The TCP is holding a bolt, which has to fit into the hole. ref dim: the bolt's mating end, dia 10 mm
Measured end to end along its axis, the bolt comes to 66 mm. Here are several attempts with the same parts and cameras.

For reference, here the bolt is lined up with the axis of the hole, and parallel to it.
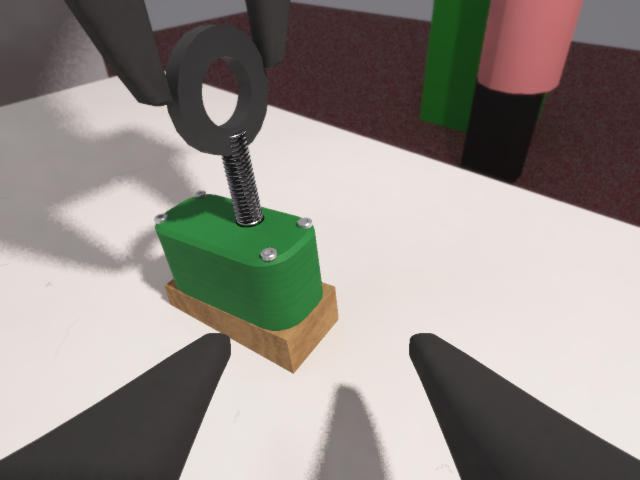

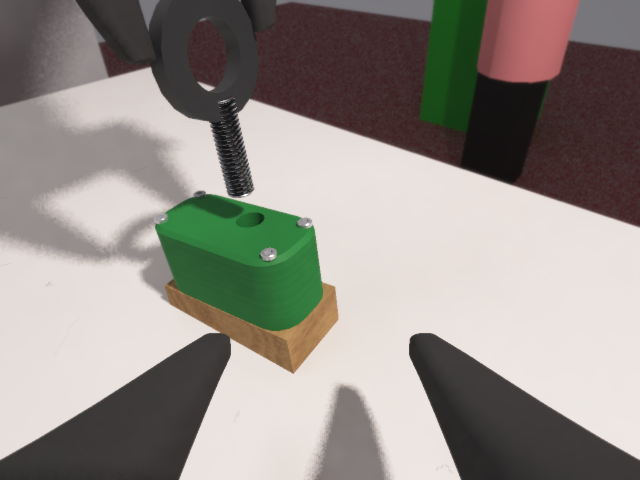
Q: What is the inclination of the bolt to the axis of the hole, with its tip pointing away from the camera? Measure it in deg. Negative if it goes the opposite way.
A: -1
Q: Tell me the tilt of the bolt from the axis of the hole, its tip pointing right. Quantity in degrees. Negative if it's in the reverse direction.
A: 0
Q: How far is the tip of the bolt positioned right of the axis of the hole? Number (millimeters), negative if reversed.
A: -1.0
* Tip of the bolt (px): x=241, y=192

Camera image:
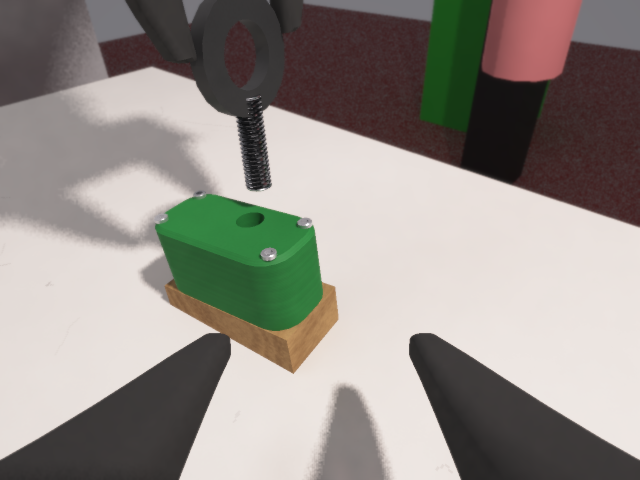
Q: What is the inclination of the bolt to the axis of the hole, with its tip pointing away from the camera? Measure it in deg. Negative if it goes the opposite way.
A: -2
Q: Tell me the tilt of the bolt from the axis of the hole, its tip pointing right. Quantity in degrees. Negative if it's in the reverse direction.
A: -3
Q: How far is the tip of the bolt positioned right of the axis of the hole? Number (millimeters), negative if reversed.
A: 5.8
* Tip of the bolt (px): x=259, y=186

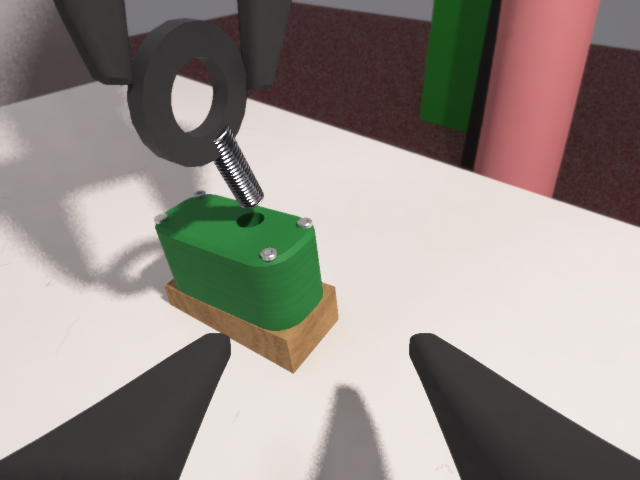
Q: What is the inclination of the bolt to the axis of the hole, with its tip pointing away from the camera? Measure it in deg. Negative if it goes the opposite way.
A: 20
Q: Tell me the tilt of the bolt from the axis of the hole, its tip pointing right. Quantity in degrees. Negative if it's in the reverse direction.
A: 12
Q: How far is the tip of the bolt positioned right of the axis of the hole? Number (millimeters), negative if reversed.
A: 2.1
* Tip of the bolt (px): x=251, y=198

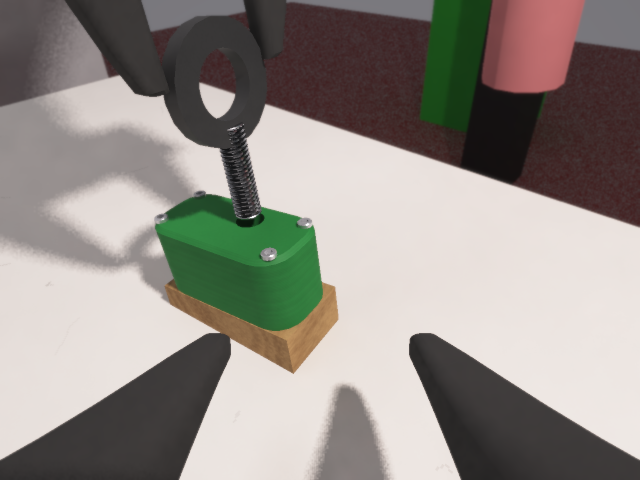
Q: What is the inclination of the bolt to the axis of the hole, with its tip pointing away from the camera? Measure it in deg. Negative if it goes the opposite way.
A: 0
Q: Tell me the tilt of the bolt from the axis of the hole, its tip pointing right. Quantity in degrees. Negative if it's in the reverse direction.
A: 0
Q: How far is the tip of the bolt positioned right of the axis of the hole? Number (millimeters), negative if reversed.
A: 0.0
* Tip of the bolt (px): x=248, y=213

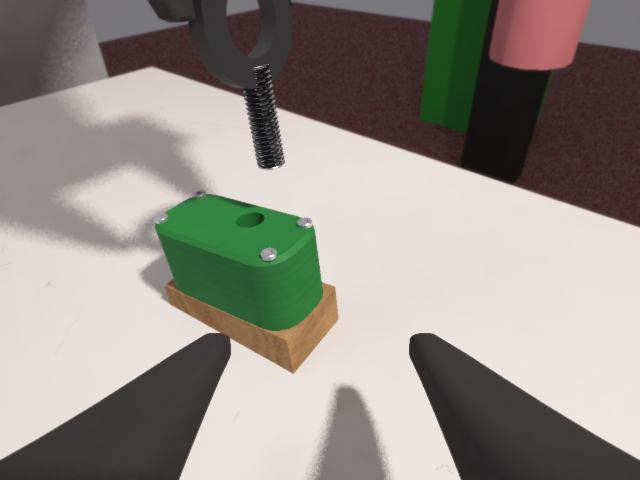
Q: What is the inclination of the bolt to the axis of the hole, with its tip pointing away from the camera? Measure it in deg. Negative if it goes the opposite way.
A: 0
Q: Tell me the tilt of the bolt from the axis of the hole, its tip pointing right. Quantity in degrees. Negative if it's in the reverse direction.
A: 0
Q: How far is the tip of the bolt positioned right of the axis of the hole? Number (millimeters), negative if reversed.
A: 11.4
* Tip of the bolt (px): x=271, y=164

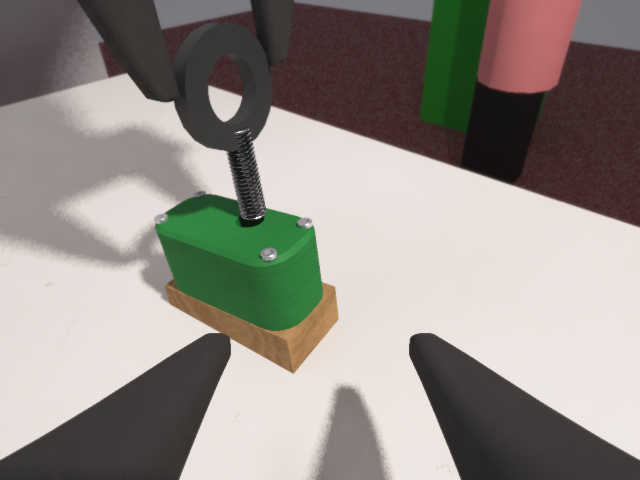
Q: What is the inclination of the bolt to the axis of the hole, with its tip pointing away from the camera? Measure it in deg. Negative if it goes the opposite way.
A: 0
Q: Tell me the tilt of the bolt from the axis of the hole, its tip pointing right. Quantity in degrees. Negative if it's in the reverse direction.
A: 0
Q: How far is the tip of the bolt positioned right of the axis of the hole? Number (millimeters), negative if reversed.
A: 1.9
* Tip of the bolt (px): x=254, y=213

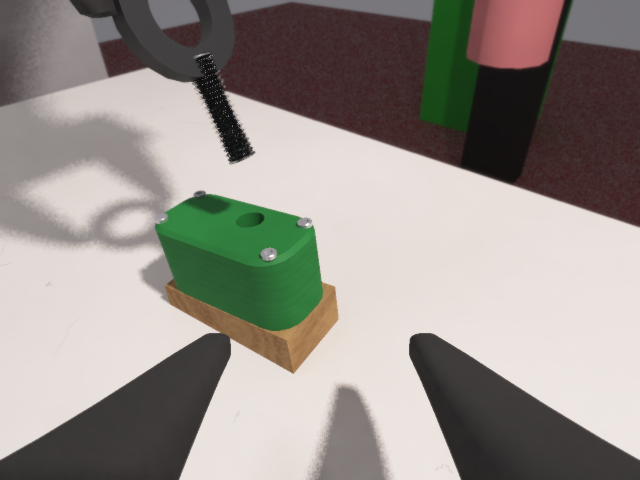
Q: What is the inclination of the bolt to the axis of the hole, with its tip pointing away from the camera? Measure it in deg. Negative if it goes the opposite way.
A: -15
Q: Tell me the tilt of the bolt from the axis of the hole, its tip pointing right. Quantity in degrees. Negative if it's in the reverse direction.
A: 12
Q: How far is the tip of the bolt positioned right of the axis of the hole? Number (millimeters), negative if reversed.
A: 2.1
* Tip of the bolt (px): x=242, y=158
